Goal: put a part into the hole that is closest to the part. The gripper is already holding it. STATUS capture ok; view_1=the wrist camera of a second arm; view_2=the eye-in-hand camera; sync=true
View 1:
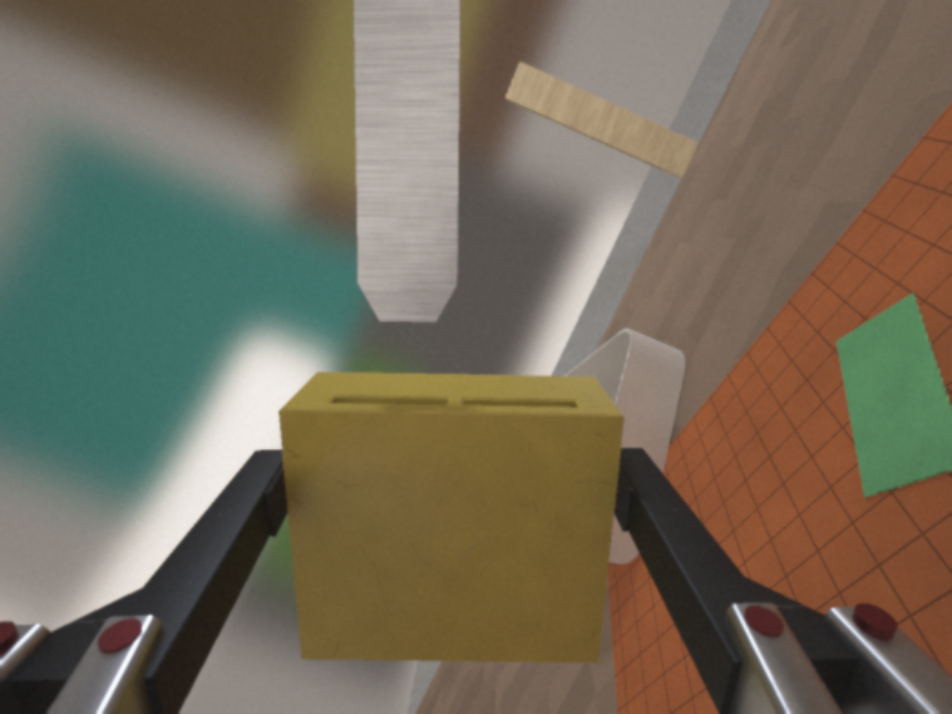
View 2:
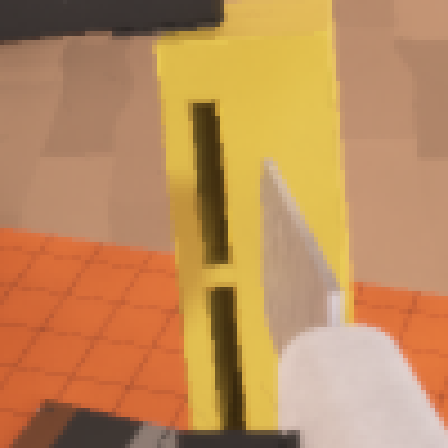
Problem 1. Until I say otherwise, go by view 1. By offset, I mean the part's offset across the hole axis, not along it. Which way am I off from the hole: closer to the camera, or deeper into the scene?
Deeper into the scene.
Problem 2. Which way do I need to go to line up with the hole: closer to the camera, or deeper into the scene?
Closer to the camera.
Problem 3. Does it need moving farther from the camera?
No.
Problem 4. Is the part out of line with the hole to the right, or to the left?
right
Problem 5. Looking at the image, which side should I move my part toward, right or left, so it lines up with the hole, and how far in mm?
Left, 4 mm
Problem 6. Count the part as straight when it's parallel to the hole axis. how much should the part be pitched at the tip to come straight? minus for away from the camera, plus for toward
-8°
